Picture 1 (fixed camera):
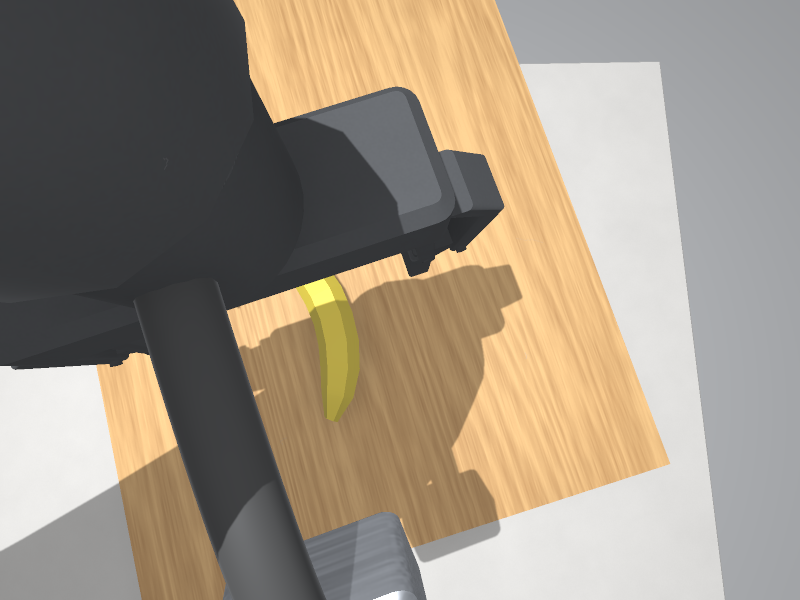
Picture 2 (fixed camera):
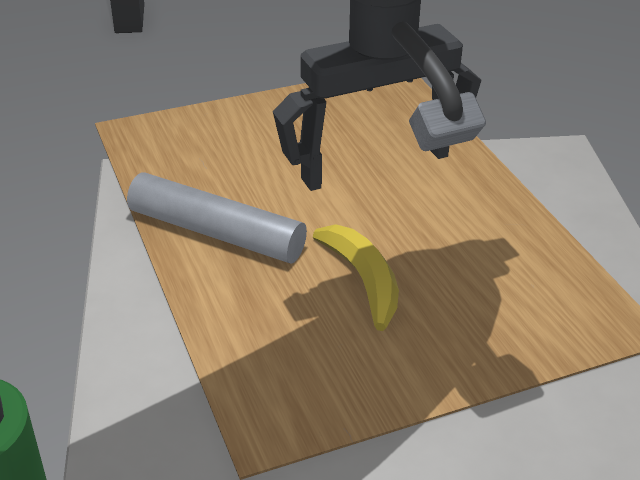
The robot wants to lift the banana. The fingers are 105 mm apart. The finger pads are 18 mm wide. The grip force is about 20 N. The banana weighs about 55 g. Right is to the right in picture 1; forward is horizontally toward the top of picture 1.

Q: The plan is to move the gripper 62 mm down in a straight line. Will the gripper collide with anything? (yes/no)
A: no
